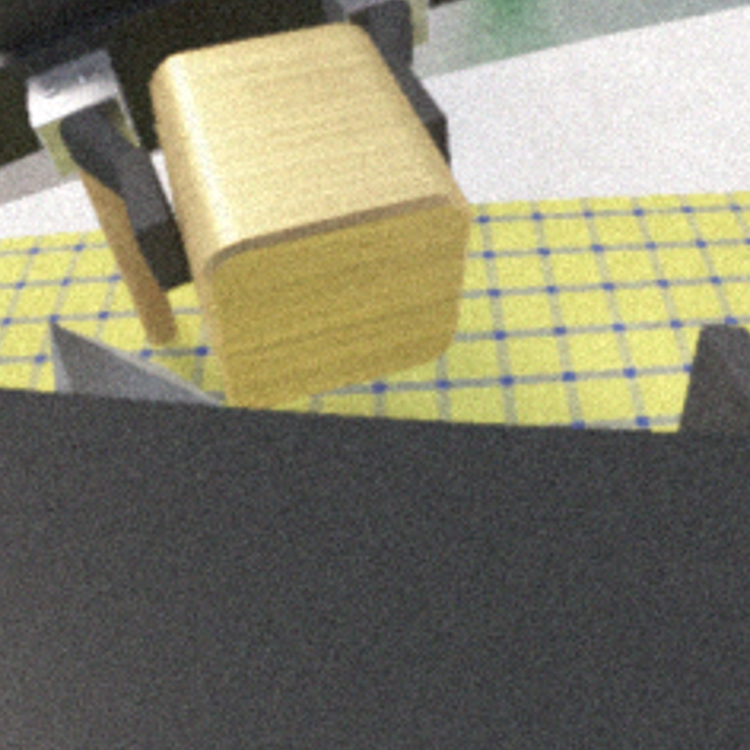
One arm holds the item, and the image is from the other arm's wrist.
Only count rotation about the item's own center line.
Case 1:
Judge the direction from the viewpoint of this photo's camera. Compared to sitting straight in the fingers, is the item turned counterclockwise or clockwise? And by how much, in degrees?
clockwise, 8°

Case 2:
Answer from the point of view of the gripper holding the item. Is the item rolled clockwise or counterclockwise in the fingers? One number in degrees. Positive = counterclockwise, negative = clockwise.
8

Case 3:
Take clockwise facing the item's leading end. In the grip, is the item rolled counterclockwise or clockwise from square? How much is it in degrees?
clockwise, 8°

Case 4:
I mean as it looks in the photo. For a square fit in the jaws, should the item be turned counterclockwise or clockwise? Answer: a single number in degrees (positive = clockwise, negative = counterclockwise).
-8
